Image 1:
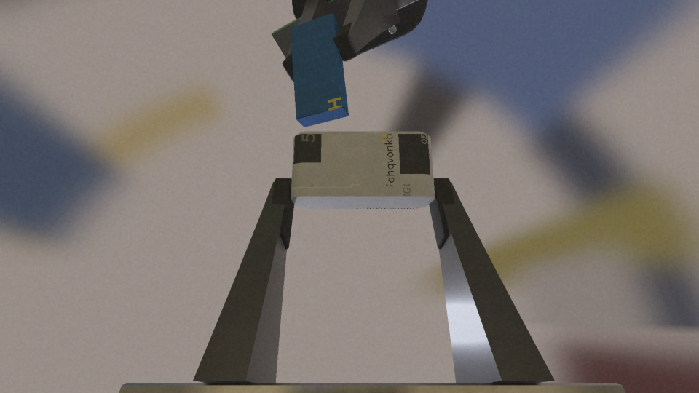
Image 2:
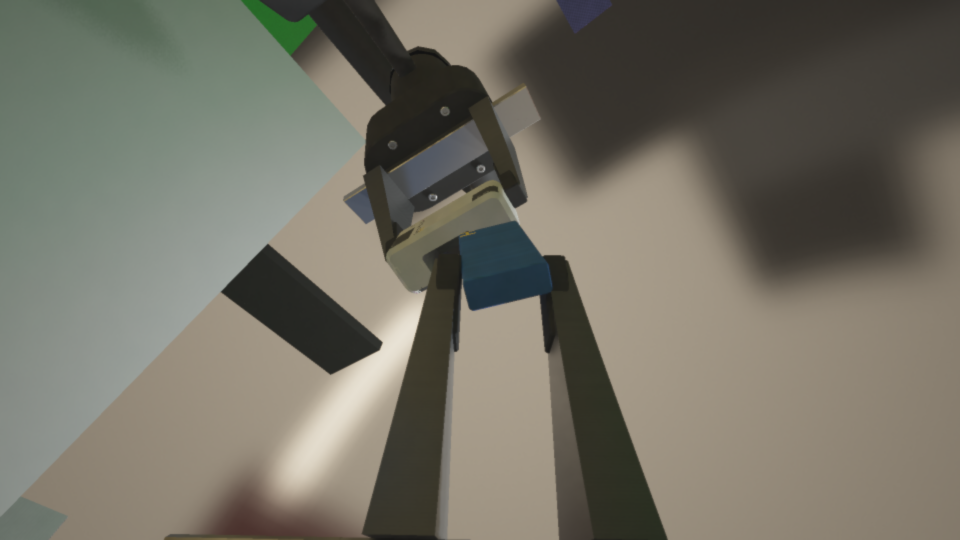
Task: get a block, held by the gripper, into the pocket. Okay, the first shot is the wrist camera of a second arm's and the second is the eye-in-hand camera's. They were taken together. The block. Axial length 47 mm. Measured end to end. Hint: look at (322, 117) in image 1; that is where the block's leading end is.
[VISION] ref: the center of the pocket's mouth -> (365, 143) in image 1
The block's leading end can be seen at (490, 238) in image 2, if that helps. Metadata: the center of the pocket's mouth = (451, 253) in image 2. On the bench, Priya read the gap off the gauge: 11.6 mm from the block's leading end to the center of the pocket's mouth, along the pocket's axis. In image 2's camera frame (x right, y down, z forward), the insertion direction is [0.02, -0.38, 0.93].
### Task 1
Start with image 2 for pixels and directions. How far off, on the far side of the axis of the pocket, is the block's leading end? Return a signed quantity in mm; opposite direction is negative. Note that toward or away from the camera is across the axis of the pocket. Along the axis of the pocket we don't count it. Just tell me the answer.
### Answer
-12
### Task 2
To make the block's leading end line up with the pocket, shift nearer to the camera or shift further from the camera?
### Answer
further
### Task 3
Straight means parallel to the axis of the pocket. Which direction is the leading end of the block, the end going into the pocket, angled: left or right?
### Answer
left
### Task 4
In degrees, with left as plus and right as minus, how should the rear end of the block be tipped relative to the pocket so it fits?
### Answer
+5°
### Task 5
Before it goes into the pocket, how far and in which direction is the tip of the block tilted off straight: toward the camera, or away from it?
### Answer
4° away from the camera
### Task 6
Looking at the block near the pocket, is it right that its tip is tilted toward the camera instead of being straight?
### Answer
No
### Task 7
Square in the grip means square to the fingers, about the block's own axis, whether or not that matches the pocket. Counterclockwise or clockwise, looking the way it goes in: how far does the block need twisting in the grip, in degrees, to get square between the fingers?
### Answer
clockwise, 14 degrees
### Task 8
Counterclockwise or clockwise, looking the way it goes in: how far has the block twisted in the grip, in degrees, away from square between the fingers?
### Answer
counterclockwise, 14 degrees
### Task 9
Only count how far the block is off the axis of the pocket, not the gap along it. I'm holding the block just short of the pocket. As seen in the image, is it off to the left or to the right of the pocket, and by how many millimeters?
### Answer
To the right, 14 mm
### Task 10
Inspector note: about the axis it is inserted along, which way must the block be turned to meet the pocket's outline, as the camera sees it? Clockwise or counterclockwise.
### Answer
counterclockwise
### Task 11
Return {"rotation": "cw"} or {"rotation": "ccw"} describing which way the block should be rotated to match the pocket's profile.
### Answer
{"rotation": "ccw"}
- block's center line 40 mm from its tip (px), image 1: (315, 40)
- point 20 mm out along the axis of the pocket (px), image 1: (364, 101)
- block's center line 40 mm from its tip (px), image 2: (504, 276)
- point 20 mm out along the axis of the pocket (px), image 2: (446, 272)
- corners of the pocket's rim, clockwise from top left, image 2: (420, 256), (469, 229), (482, 249), (433, 276)
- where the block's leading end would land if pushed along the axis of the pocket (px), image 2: (489, 229)
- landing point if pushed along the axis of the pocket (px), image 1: (322, 142)
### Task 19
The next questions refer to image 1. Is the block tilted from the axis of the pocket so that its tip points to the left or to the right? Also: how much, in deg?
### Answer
right, 6 degrees
